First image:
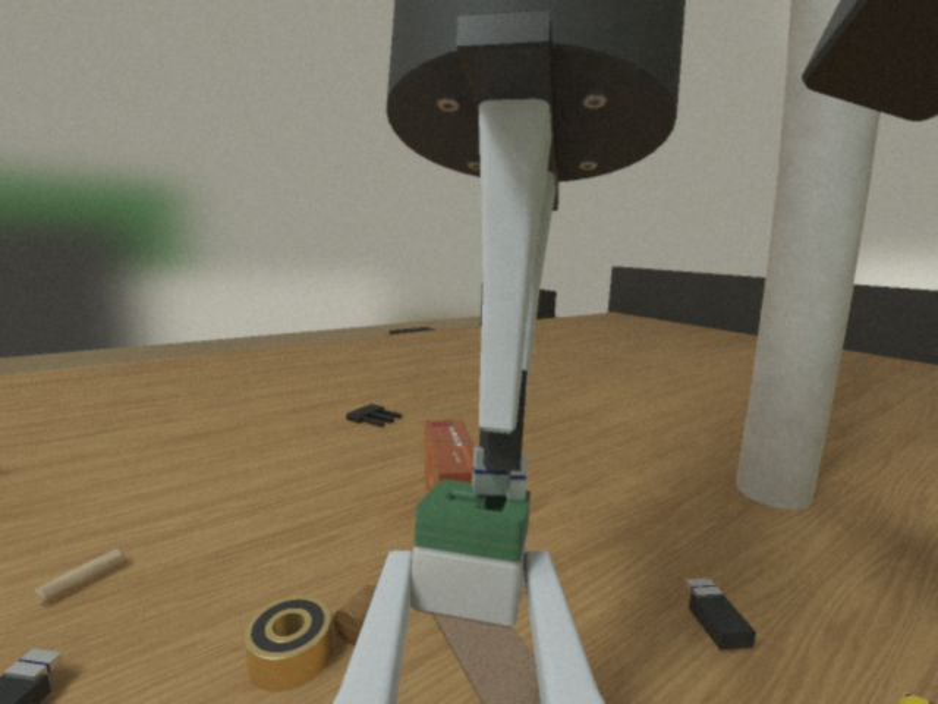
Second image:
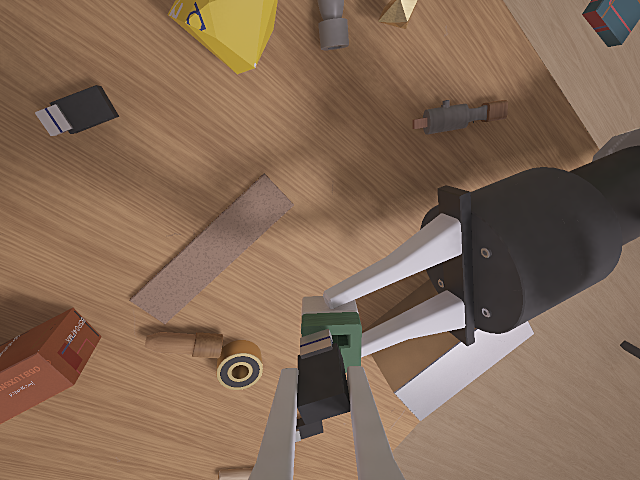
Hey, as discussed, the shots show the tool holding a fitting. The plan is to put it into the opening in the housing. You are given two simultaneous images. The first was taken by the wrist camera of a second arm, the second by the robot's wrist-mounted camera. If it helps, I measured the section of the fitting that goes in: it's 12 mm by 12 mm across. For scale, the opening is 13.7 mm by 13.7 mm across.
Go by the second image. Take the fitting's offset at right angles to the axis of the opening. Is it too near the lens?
Yes
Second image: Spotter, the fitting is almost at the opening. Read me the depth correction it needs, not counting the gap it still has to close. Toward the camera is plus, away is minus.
-4.0 mm
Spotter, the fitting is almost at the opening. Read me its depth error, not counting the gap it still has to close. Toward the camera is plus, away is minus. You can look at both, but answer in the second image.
+4.0 mm
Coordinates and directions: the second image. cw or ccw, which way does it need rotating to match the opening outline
cw
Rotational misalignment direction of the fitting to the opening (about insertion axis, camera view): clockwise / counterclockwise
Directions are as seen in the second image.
counterclockwise
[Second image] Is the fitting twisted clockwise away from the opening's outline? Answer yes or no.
No
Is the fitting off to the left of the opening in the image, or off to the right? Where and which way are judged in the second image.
It's off to the left.
